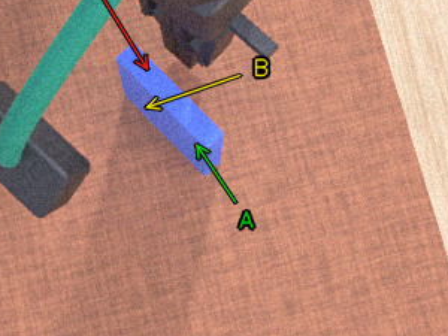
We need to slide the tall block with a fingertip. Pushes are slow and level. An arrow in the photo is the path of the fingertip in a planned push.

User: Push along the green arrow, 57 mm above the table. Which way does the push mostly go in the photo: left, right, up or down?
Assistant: up

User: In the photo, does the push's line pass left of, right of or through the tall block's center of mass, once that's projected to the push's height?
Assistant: Through it

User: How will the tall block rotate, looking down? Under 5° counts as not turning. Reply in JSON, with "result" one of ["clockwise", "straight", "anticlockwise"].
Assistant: {"result": "straight"}
